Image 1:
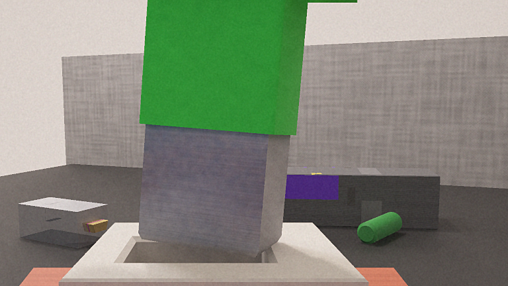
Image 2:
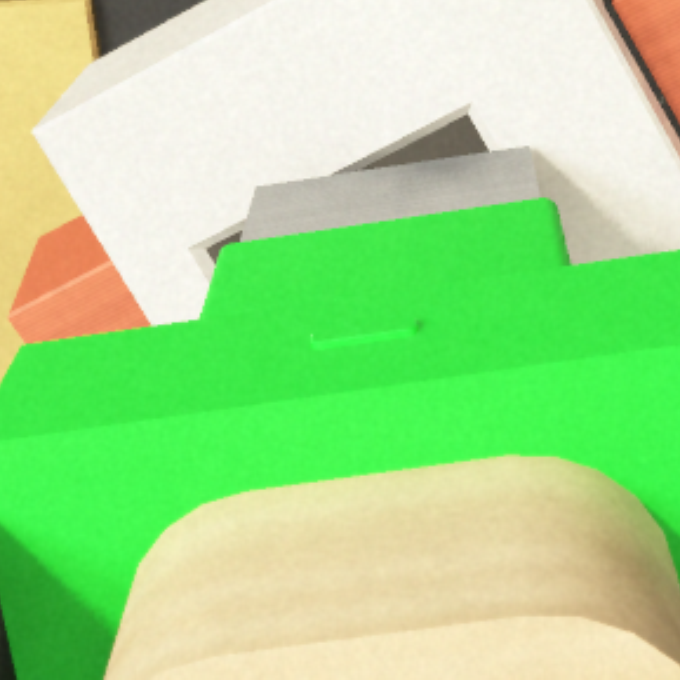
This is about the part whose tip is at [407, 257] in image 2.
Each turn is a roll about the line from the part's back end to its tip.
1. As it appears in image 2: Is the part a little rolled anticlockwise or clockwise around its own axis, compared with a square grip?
anticlockwise
